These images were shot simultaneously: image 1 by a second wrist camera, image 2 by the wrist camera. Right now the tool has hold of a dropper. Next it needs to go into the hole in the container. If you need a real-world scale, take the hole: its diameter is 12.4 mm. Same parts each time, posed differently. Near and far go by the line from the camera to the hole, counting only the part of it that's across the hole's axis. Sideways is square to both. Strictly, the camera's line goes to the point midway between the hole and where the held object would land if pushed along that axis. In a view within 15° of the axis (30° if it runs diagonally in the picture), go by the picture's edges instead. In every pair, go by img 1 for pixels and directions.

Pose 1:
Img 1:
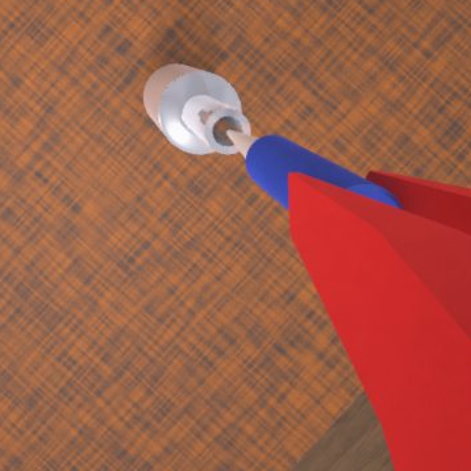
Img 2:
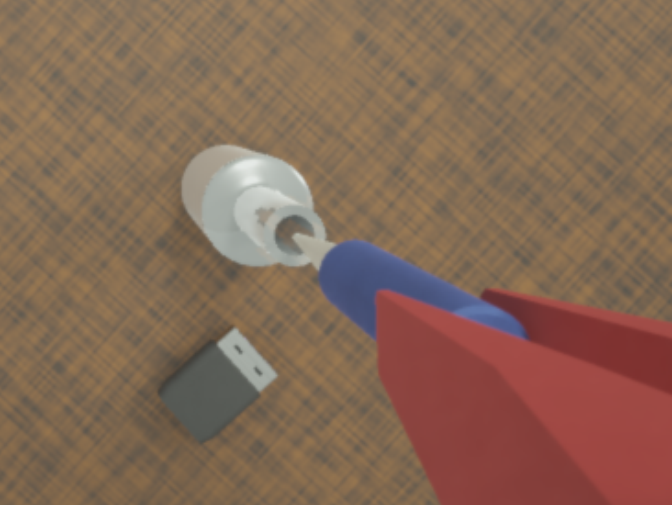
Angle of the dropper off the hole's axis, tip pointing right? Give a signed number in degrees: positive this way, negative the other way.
0.0
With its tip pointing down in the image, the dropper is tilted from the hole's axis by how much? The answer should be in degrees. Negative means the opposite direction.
0.0

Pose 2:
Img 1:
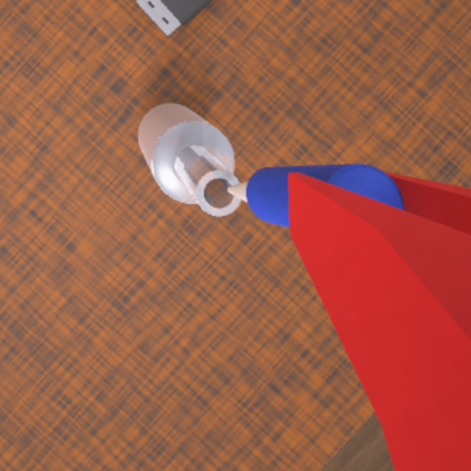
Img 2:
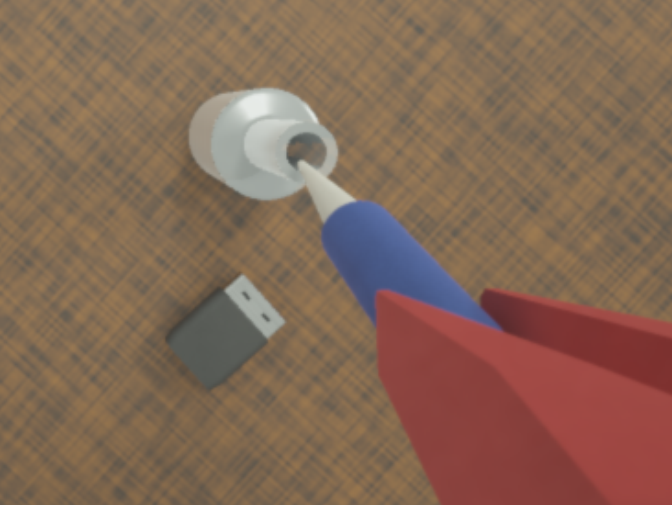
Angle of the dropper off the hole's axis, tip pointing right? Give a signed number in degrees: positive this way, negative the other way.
-0.3
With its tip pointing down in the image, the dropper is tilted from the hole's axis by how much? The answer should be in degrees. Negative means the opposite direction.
14.8

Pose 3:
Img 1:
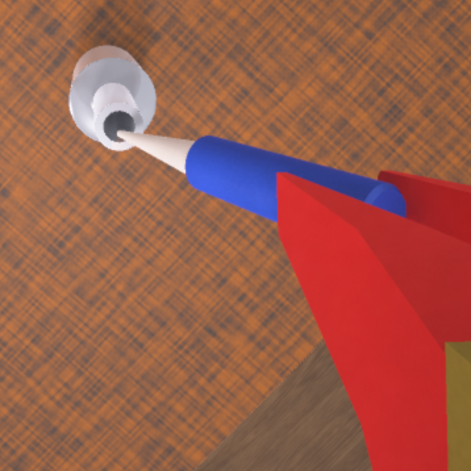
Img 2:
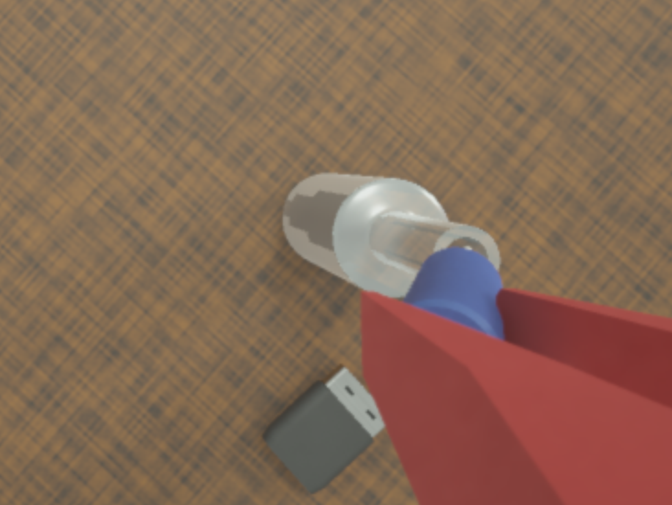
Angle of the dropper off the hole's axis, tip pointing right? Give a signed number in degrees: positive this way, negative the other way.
-29.0
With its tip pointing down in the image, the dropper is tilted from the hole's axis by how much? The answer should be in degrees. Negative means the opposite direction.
2.3

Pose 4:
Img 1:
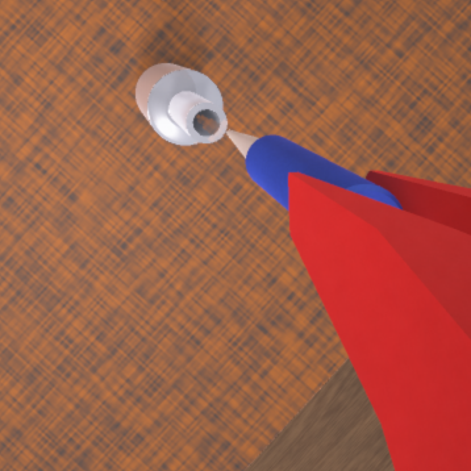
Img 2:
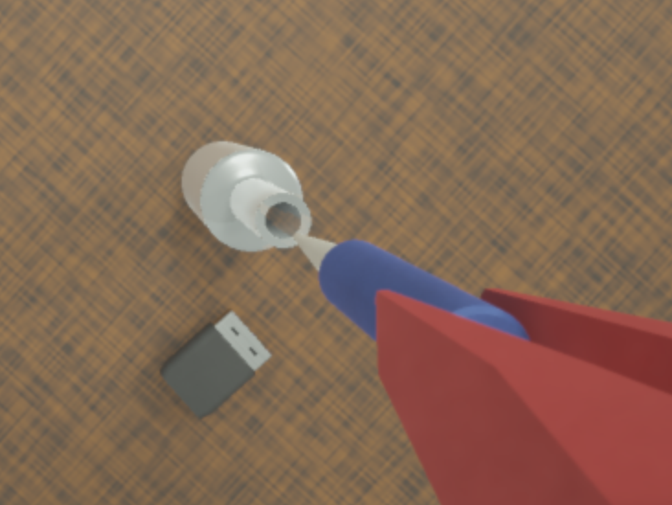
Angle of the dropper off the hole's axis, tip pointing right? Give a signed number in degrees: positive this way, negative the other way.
0.0
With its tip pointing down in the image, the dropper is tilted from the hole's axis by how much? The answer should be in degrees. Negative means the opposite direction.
0.0

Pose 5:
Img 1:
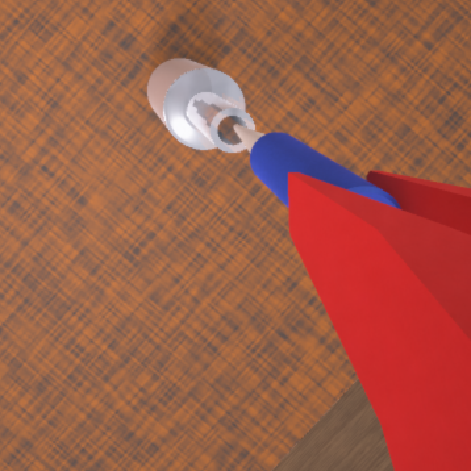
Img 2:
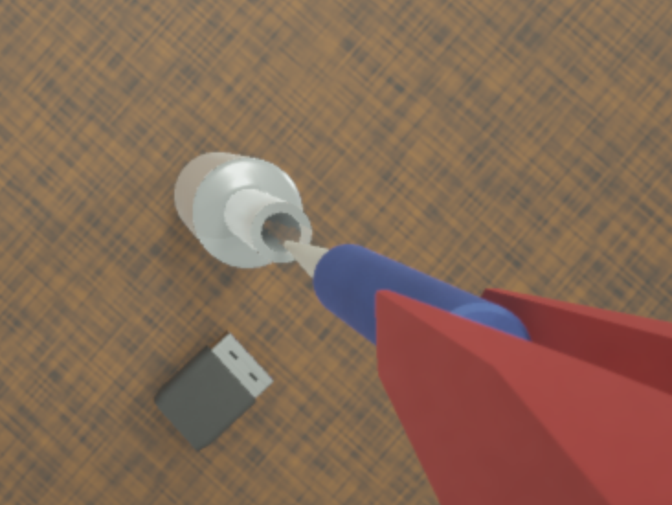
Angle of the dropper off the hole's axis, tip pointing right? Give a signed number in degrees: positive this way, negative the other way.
1.7
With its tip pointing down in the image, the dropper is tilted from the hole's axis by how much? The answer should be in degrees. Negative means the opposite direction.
0.3

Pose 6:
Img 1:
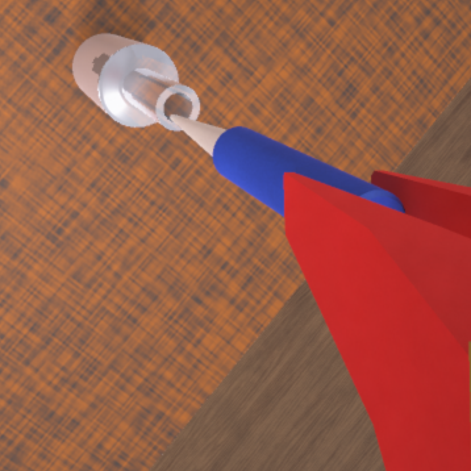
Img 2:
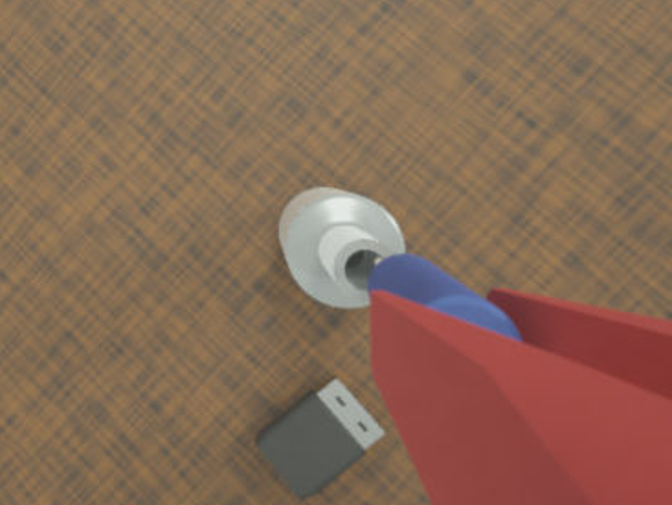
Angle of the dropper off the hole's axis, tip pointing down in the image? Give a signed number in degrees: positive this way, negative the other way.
1.4
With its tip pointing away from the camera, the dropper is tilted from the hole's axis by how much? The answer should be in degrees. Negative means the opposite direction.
-2.1
